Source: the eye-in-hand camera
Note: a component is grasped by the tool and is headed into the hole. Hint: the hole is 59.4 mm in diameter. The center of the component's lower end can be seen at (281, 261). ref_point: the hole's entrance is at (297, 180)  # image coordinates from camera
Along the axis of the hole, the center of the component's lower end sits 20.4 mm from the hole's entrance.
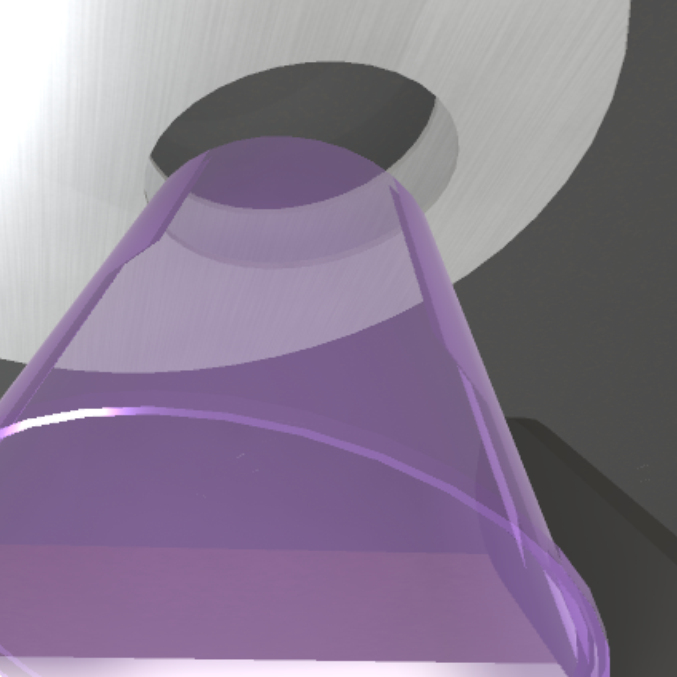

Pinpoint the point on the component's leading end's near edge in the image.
(268, 136)
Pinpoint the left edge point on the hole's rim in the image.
(148, 206)
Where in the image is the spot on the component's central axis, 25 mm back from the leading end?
(266, 361)
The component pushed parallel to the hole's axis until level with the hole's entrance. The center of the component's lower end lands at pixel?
(268, 176)
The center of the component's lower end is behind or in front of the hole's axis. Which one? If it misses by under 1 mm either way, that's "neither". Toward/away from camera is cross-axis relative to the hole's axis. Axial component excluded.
in front
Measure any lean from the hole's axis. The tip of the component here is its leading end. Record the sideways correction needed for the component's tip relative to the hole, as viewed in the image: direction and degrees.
Left, 10°
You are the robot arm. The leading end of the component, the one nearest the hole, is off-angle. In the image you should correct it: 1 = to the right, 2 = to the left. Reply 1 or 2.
2
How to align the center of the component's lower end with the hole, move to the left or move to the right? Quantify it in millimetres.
5.2 mm right
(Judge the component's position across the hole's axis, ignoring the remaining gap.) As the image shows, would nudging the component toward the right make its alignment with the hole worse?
No
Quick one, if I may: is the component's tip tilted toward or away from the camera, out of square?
Away
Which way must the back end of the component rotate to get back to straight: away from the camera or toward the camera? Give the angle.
Away from the camera, 18°
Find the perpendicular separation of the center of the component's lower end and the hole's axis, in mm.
5.9
